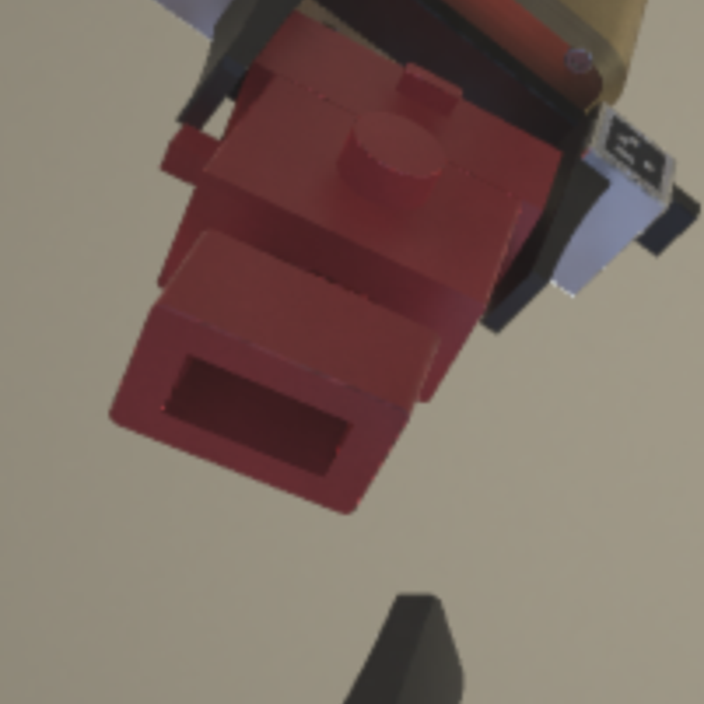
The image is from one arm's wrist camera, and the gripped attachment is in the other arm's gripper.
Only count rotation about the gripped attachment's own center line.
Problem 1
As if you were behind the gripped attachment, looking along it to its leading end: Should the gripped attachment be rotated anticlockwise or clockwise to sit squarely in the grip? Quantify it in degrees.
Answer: 11° anticlockwise
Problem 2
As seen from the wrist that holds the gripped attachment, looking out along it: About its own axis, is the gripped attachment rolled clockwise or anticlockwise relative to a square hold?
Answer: Clockwise
